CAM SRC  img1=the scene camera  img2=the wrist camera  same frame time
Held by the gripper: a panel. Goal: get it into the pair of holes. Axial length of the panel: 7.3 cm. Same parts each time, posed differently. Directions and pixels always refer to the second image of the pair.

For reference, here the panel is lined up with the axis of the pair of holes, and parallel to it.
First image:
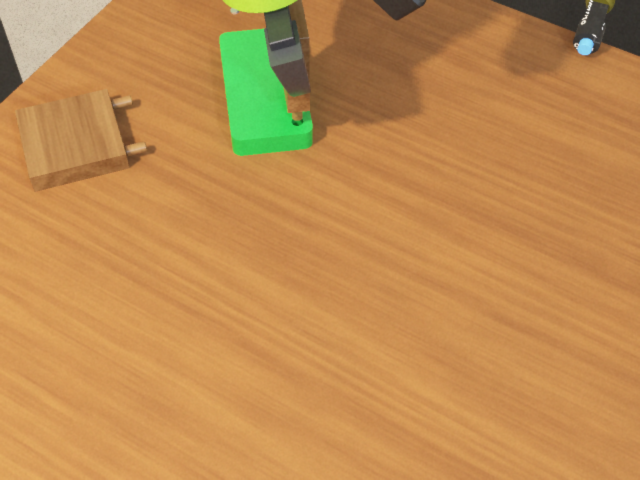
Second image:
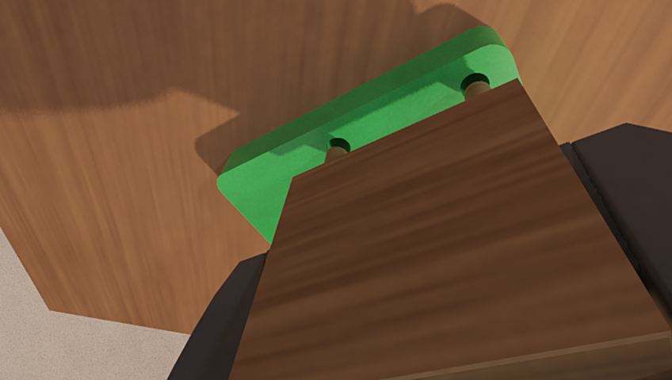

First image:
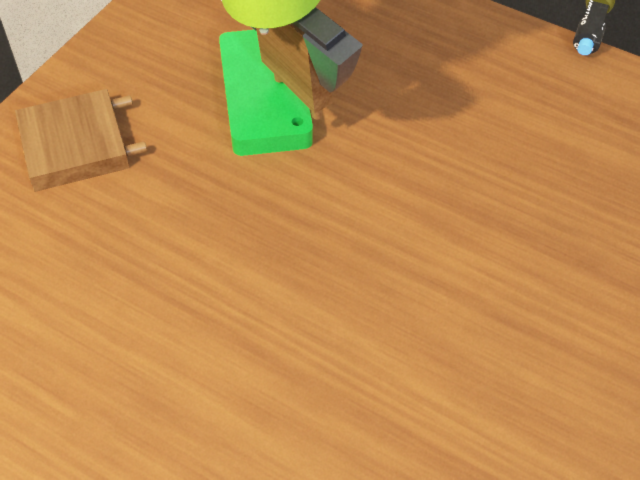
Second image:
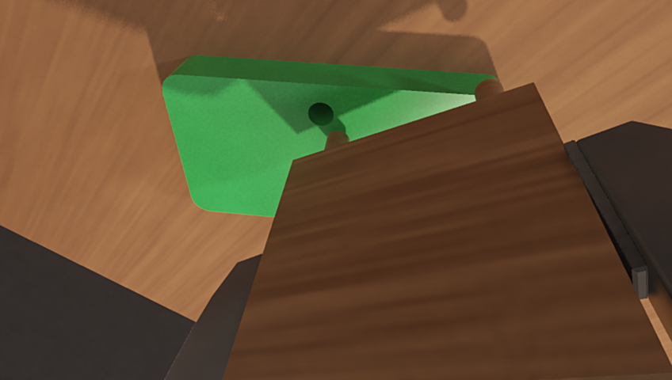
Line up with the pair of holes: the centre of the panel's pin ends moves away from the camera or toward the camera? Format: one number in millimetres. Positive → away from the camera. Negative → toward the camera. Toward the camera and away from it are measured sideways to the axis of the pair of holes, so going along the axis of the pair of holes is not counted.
2
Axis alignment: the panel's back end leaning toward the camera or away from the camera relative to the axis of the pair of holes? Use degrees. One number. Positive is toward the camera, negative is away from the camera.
-4
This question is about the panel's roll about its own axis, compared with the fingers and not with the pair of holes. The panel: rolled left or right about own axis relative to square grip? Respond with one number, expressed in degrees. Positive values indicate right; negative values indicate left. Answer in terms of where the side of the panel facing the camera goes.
5
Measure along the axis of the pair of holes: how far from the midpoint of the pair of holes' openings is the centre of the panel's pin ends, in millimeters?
3 mm

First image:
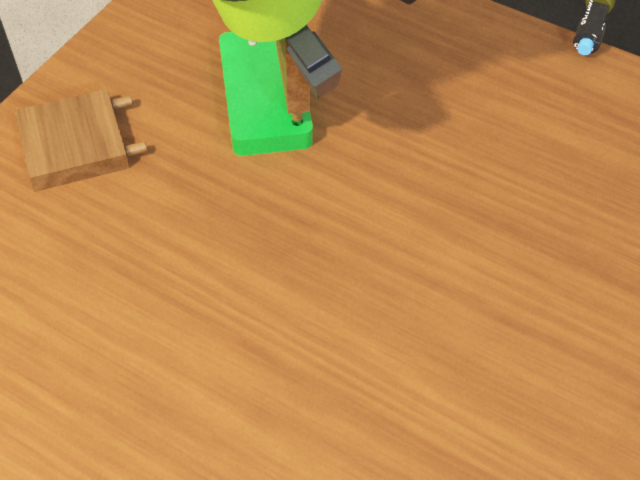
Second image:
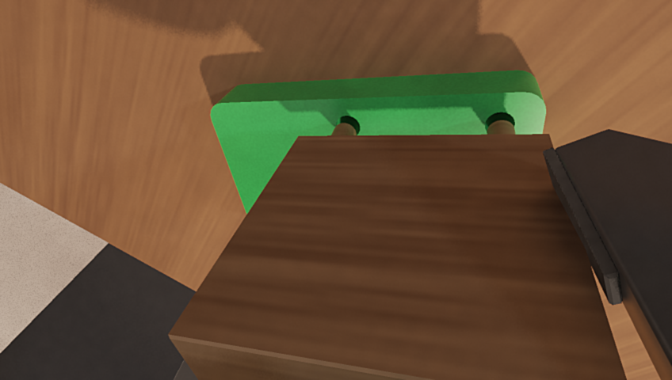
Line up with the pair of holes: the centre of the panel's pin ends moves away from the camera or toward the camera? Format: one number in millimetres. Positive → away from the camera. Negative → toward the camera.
0
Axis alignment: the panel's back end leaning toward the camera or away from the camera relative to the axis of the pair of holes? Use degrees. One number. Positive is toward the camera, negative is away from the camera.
0
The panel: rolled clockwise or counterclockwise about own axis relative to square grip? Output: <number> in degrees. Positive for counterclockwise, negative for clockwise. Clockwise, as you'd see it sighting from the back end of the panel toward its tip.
-22
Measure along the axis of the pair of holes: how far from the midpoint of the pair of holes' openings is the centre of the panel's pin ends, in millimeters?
3 mm

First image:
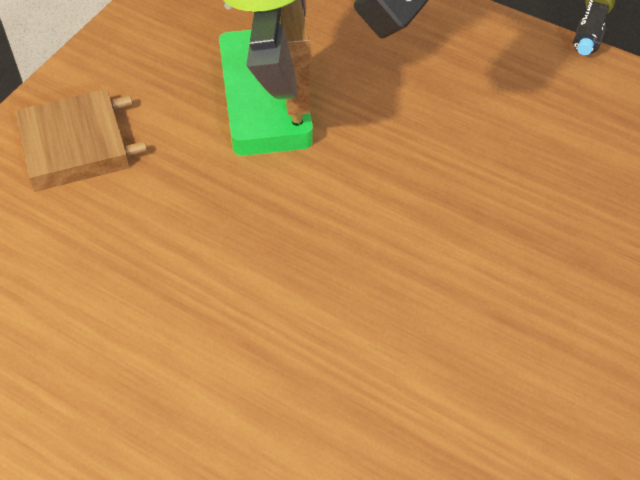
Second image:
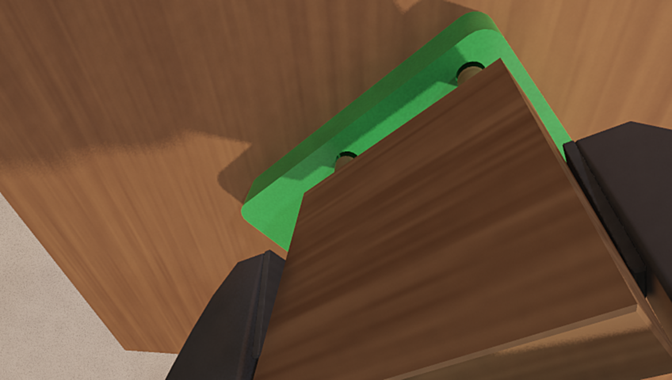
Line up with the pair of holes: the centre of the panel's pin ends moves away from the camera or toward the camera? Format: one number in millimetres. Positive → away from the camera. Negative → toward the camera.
0
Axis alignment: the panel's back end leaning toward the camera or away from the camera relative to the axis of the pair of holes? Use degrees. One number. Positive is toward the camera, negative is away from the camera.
0
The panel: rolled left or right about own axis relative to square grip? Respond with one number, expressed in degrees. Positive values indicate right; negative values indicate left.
-12
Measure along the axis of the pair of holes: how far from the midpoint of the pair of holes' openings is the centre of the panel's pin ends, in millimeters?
1 mm
